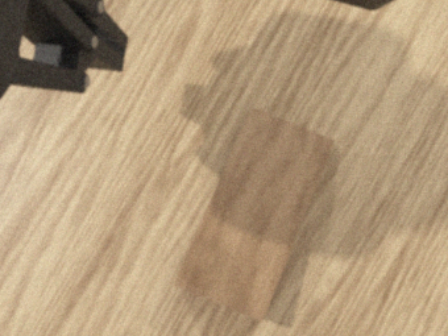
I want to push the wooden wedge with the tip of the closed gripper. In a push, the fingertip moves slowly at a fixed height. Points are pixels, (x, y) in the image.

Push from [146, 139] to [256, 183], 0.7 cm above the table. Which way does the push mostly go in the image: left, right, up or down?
right

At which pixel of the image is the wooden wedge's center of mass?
[247, 234]

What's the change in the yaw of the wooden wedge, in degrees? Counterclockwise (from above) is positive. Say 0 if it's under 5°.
-28
